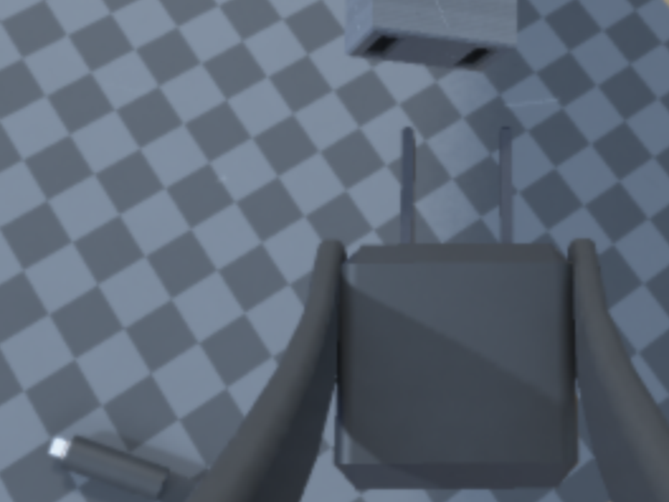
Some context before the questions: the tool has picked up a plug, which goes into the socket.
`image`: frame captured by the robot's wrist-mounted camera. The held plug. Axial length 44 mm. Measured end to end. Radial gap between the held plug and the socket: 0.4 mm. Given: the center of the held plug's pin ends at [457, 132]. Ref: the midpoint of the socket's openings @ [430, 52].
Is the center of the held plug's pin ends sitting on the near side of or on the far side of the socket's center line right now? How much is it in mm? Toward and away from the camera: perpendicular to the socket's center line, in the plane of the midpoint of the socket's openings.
8.3 mm to the far side

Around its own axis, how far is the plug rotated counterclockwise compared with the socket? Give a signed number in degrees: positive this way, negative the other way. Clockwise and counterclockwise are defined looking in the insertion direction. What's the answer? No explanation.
22

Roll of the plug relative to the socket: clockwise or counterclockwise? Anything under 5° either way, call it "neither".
Counterclockwise

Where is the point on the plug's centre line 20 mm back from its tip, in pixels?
[457, 287]

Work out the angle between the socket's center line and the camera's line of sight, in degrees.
72

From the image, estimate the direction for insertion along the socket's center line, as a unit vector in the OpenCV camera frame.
[-0.01, -0.93, 0.37]

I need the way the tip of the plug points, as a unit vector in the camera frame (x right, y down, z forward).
[-0.01, -0.93, 0.37]

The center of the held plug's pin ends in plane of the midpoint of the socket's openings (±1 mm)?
No

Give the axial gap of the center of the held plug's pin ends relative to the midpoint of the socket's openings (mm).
8.4

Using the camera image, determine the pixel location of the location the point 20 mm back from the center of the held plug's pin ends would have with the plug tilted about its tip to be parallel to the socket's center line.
[457, 287]

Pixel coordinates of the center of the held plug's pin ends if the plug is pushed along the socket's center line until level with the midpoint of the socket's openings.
[457, 71]
